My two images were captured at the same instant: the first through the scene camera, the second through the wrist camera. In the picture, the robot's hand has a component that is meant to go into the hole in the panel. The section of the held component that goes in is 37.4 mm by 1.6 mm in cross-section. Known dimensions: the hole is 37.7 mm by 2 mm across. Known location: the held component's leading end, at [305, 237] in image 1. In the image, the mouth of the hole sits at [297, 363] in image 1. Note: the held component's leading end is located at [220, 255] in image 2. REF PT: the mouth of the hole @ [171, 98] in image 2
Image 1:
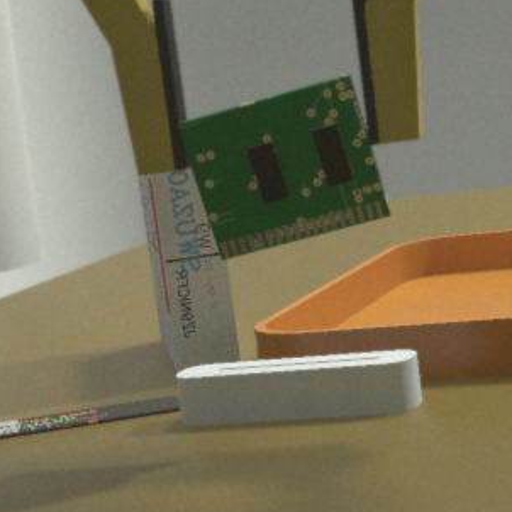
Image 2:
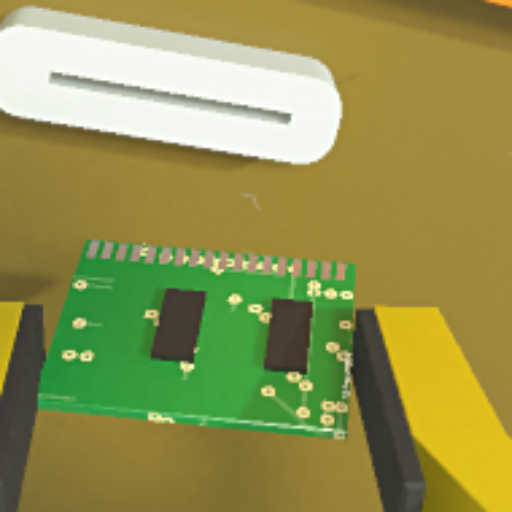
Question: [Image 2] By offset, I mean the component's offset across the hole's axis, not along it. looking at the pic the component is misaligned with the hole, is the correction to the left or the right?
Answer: to the left
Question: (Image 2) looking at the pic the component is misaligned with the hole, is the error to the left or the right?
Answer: to the right
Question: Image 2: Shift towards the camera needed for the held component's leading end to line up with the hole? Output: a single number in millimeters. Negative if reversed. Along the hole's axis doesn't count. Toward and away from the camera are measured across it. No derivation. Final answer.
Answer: 12.5
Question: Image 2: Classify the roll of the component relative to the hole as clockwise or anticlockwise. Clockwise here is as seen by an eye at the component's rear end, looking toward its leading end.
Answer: anticlockwise
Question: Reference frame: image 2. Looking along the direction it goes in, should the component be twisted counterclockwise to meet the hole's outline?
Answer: No.
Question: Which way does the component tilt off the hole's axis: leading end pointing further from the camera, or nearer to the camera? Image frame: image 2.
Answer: nearer
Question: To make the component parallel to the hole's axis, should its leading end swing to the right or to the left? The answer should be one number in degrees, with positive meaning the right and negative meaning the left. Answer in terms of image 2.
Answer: -8.5
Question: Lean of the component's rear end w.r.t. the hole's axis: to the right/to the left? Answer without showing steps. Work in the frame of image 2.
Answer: left
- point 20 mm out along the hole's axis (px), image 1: [286, 275]
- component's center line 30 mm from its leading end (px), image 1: [264, 105]
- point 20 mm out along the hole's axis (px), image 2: [170, 145]
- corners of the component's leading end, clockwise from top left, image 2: [86, 238], [356, 262], [354, 271], [87, 247]
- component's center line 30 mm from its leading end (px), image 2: [190, 412]
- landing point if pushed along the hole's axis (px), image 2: [215, 173]
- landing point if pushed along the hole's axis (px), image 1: [322, 371]
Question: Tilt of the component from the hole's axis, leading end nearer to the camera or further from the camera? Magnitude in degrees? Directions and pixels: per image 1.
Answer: further, 11.3°
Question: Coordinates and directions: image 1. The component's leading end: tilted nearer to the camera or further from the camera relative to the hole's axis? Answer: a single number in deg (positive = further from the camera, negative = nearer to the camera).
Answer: 11.3
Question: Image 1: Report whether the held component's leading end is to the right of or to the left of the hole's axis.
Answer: right
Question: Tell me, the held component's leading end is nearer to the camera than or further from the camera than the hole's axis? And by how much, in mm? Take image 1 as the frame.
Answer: nearer, 13.1 mm
